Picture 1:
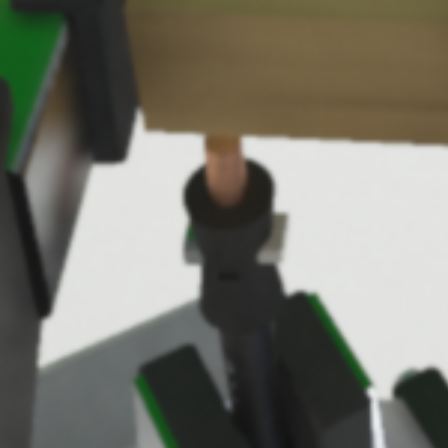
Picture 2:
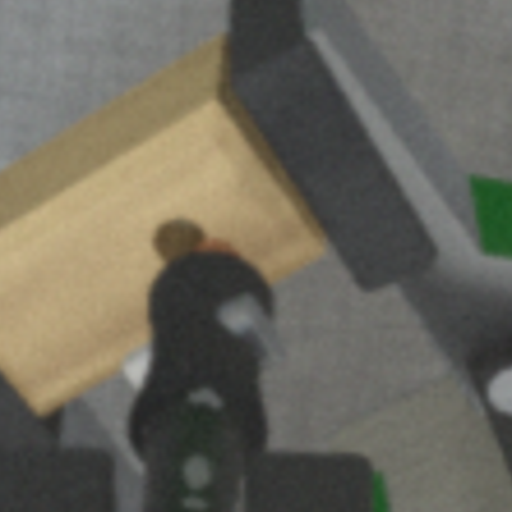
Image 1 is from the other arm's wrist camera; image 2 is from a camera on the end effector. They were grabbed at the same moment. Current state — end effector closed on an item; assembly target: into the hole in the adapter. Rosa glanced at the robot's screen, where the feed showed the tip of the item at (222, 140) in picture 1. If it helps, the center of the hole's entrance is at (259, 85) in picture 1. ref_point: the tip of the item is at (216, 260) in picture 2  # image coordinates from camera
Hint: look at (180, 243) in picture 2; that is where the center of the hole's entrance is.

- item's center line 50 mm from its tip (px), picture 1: (259, 427)
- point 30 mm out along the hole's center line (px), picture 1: (279, 286)
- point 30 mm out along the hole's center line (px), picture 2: (152, 442)
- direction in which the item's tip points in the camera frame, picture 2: [0.02, -0.57, 0.82]
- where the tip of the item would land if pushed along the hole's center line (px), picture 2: (221, 213)
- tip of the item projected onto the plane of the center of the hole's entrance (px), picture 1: (214, 80)
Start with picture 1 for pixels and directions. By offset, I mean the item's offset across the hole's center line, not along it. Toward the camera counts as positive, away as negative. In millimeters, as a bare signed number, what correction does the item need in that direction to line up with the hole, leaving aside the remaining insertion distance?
1.3
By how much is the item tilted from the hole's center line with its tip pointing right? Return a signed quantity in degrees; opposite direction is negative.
0
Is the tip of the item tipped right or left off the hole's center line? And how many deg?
0°
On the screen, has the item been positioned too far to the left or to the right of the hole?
It has been positioned too far to the left.
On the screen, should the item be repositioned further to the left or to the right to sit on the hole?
It should be repositioned further to the right.
